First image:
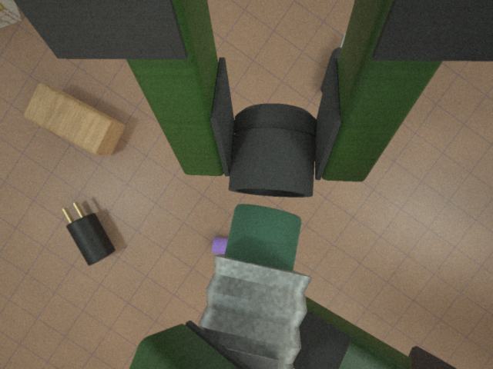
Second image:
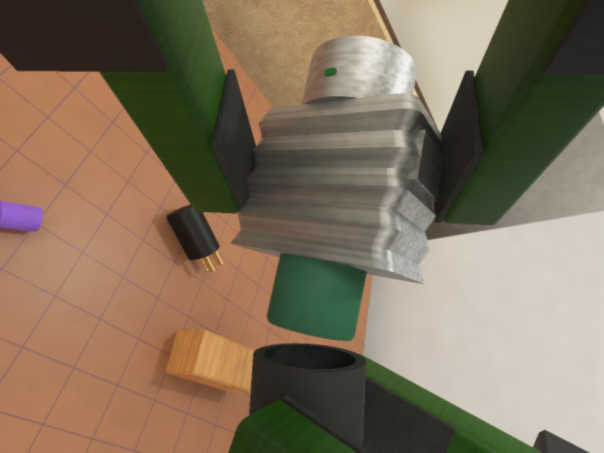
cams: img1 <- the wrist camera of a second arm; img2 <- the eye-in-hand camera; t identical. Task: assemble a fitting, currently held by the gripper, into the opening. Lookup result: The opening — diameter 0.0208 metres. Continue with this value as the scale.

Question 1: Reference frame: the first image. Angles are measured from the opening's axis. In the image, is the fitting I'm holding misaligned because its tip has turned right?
Yes
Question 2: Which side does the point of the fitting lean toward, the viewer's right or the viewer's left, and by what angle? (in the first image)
The viewer's right, 7°
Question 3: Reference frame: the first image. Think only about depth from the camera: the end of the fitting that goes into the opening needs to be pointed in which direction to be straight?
Toward the camera
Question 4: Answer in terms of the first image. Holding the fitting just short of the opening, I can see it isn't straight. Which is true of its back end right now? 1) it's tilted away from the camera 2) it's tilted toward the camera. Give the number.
2
